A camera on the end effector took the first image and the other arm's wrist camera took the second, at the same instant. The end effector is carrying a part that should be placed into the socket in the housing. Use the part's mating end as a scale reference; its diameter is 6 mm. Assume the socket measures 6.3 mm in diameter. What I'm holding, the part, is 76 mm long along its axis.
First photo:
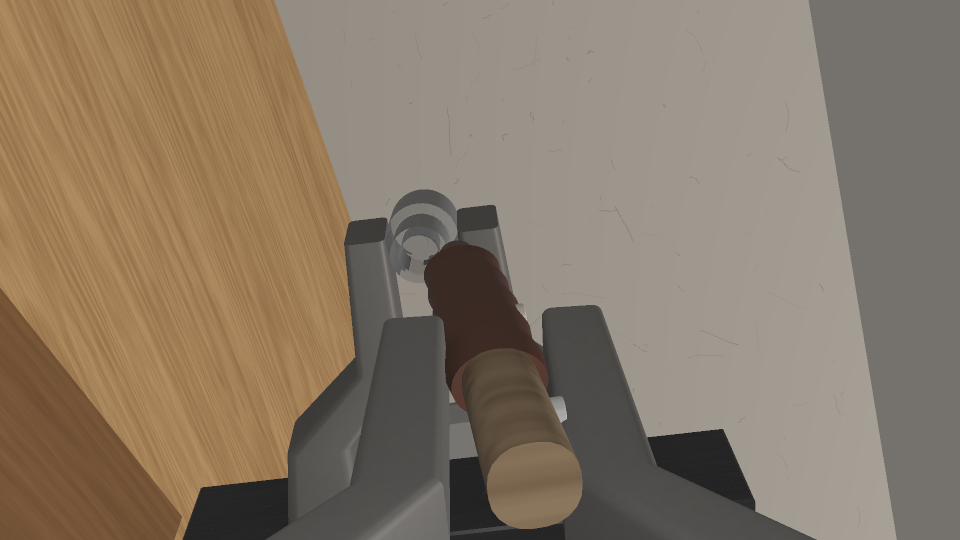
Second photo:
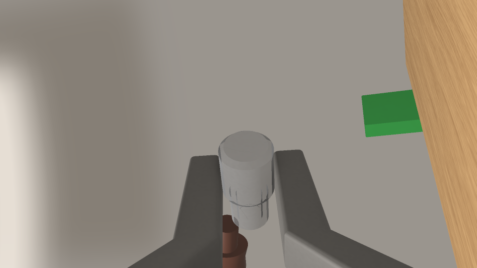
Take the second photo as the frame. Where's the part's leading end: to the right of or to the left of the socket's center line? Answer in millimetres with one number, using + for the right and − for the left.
-6.0
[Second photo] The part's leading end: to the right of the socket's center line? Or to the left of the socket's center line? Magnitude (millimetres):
6.0 mm left
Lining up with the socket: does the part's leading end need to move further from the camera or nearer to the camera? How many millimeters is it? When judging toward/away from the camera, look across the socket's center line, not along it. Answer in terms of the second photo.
0.5 mm further
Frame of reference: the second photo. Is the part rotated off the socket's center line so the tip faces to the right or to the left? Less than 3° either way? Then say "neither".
Right
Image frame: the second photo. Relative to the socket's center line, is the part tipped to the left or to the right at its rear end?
Left
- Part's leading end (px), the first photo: (457, 258)
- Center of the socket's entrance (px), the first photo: (419, 255)
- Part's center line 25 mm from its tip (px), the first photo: (473, 306)
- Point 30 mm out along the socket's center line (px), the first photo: (408, 314)
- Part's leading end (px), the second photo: (227, 223)
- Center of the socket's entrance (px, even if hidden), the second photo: (250, 214)
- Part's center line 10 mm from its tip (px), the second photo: (226, 247)
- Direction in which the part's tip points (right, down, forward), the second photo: [0.04, -0.75, -0.66]
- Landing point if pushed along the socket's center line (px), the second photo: (226, 218)
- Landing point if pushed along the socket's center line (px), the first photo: (457, 255)
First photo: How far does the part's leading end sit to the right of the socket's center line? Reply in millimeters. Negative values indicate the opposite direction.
6.0
